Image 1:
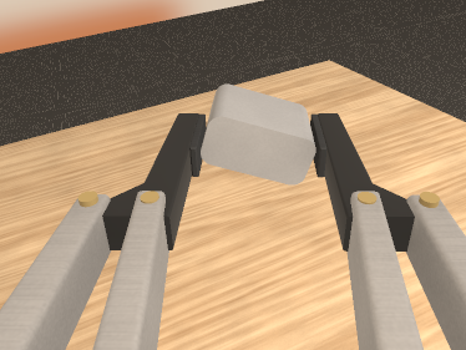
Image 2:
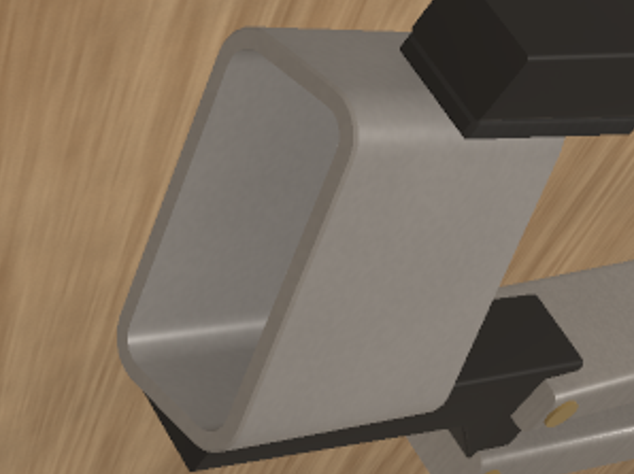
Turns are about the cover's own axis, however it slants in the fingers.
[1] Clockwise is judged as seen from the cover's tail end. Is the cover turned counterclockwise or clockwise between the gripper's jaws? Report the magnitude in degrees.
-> clockwise, 17°
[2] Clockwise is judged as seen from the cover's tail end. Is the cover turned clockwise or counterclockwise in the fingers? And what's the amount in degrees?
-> clockwise, 17°
